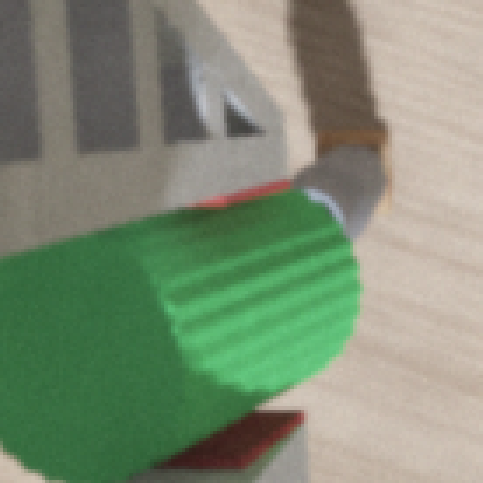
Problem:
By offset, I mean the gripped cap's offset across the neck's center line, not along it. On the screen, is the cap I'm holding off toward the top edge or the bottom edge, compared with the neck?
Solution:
top
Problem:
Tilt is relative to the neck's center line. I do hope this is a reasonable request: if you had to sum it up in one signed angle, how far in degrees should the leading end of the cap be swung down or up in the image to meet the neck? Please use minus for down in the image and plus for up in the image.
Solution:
-2.2°
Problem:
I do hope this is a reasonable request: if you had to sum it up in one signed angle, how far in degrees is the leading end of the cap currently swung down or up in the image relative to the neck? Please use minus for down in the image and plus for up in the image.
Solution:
+2.2°
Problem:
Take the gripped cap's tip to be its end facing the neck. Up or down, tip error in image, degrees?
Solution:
Up 2.2°
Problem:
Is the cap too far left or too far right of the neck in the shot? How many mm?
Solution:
Right, 4.7 mm
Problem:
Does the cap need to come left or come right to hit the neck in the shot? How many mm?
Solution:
Left, 4.7 mm
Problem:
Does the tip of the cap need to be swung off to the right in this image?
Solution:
No.
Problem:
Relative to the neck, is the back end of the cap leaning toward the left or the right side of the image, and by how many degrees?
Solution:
Toward the left side, 17.5 degrees
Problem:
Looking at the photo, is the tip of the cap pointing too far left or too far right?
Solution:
It's pointing too far right.
